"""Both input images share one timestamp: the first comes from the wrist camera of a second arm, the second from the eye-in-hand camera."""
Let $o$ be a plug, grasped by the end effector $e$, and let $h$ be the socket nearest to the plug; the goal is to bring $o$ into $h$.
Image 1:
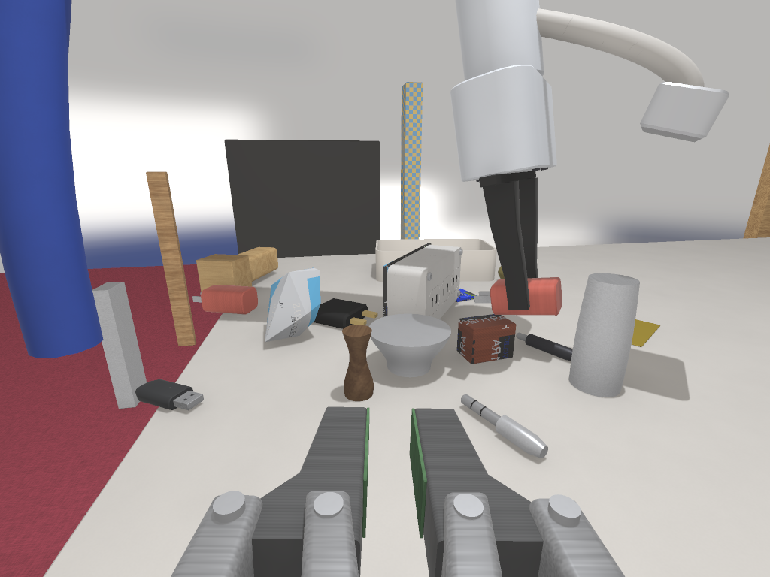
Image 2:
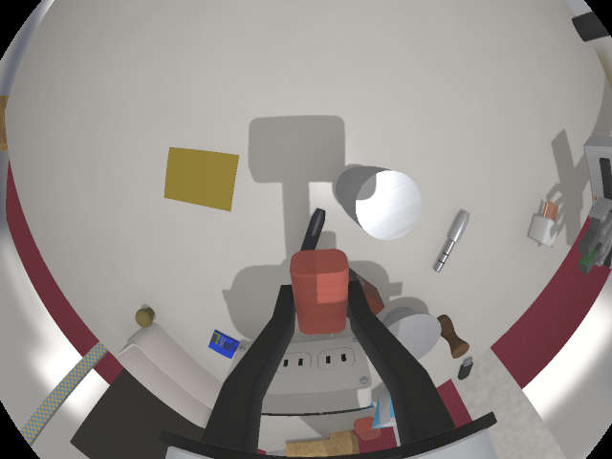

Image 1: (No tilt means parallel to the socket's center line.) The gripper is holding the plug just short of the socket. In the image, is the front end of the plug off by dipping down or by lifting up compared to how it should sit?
down

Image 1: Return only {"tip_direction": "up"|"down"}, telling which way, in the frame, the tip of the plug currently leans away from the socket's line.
{"tip_direction": "down"}

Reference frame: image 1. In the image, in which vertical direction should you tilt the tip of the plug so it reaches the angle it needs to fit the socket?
Up

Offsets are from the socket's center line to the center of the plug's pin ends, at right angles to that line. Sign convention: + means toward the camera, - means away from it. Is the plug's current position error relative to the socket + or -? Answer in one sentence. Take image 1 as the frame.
The error is -.

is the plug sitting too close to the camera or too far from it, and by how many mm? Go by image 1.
too far from the camera, 3.3 mm

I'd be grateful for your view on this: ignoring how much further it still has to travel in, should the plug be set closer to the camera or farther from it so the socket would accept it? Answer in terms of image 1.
closer

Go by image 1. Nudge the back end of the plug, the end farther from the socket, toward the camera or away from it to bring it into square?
Away from it

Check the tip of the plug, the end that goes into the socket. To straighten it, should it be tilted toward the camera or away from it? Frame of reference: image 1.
Toward the camera

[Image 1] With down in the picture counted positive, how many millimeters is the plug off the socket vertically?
-7.8 mm

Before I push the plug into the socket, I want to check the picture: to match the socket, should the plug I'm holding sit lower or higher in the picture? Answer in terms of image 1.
lower
